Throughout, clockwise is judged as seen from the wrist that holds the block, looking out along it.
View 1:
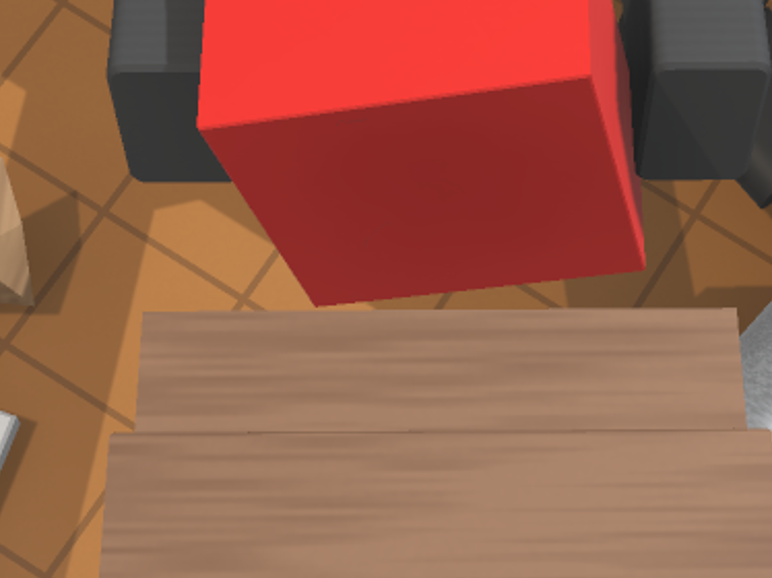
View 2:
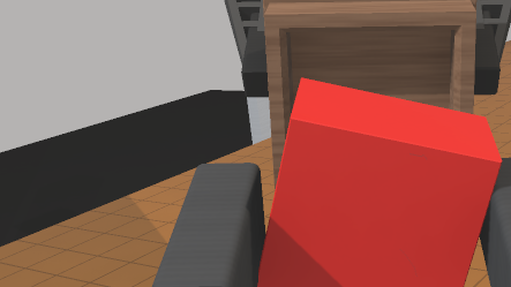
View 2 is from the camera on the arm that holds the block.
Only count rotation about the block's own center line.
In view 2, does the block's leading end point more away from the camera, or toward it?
away
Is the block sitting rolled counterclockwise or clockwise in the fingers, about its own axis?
clockwise
